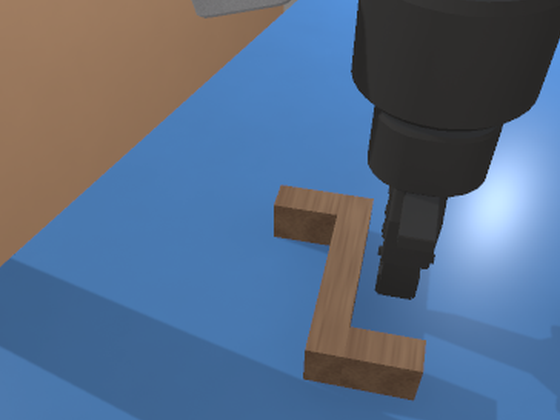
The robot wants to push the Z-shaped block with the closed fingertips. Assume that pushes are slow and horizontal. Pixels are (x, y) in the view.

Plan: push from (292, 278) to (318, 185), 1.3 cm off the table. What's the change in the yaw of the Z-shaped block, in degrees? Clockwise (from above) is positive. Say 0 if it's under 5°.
10
